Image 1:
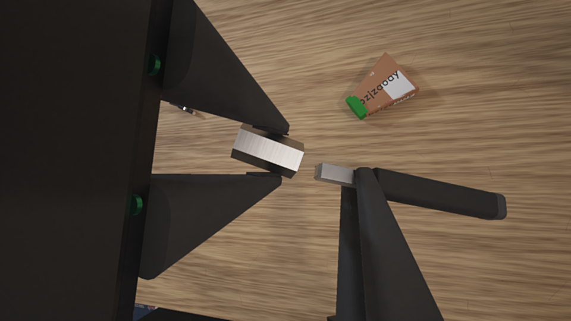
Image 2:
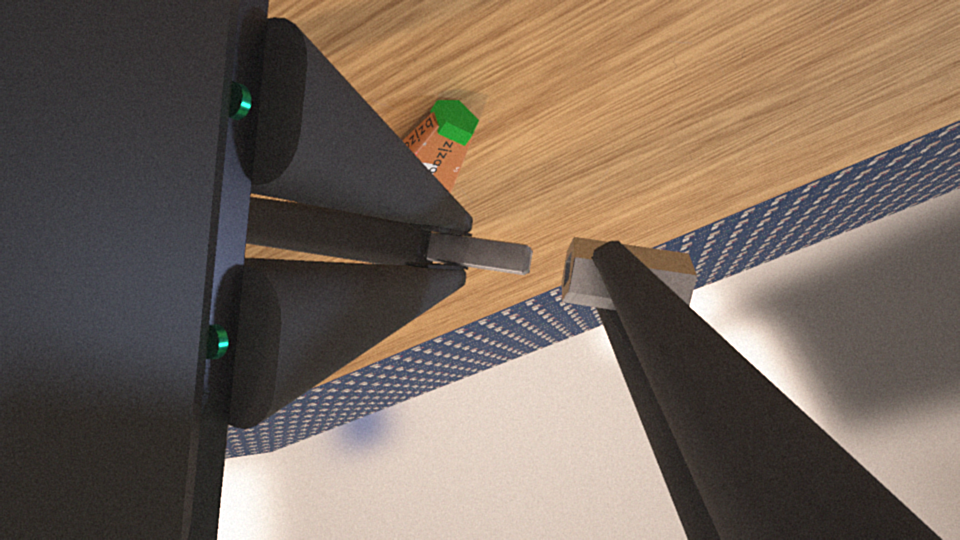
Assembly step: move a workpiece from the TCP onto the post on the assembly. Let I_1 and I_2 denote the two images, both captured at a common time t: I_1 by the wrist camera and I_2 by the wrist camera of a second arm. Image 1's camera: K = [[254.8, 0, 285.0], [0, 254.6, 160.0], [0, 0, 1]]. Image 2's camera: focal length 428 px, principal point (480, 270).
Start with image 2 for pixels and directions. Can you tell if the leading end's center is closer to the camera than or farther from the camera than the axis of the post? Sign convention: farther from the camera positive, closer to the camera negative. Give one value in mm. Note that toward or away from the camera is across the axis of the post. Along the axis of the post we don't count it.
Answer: +3
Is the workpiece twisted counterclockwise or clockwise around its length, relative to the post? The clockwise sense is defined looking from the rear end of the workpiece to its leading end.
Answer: clockwise
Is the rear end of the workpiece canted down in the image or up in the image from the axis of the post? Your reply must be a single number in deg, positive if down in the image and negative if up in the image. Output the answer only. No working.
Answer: +0.5
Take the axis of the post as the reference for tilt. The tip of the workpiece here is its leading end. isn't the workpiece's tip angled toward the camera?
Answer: yes
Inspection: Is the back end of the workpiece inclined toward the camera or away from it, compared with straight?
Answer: The back end is inclined 8.7° away from the camera.
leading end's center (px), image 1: (297, 161)
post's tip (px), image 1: (316, 170)
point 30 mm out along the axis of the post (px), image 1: (266, 160)
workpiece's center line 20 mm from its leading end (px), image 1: (265, 149)
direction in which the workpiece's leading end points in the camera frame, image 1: [0.93, 0.34, 0.14]
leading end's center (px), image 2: (567, 269)
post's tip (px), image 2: (530, 260)
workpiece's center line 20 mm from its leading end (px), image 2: (628, 278)
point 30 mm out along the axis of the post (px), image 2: (625, 274)
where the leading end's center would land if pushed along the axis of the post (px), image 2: (530, 264)
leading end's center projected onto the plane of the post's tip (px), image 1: (317, 165)
